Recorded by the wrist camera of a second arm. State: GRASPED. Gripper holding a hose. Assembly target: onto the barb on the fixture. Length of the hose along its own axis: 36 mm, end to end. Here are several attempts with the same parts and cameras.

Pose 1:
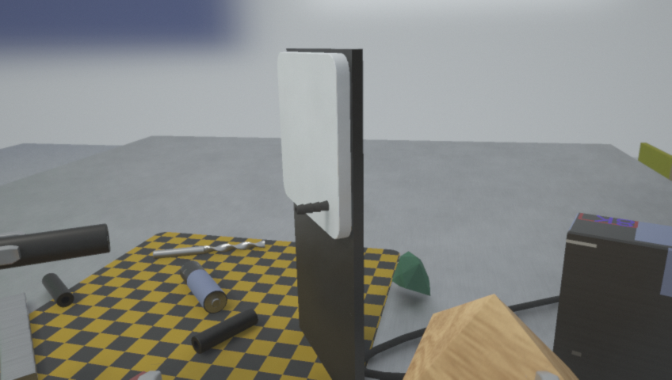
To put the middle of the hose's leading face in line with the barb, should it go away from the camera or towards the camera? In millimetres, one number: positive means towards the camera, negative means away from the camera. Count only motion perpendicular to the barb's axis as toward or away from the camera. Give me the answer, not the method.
0
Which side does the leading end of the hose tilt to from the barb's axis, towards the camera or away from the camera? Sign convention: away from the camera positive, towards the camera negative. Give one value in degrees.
0
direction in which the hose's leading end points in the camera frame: [0.92, -0.13, 0.36]
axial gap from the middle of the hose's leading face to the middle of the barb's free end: 64 mm

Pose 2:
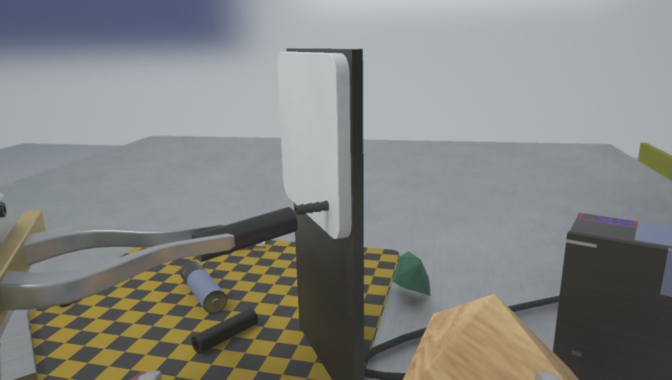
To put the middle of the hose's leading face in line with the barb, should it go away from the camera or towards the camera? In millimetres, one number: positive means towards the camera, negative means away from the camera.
-1
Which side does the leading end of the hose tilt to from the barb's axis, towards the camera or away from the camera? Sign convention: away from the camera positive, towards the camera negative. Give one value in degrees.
7
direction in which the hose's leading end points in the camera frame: [0.85, -0.25, 0.47]
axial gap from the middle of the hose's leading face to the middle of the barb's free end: 2 mm

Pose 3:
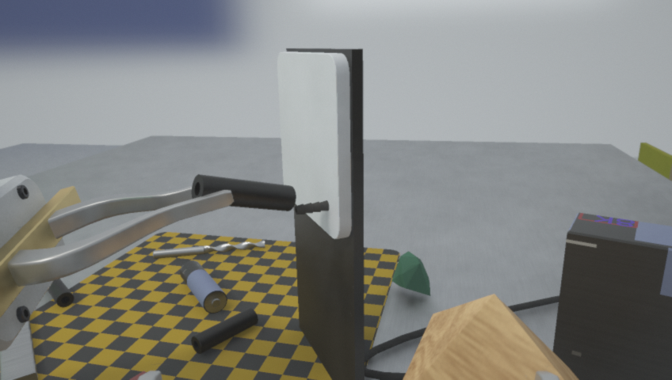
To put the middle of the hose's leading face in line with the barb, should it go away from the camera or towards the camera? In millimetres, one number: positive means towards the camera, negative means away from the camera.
0
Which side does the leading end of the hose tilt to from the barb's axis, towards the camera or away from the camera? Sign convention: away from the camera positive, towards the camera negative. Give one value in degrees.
18
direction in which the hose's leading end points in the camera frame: [0.78, 0.10, 0.61]
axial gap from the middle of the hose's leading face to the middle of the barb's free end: 2 mm
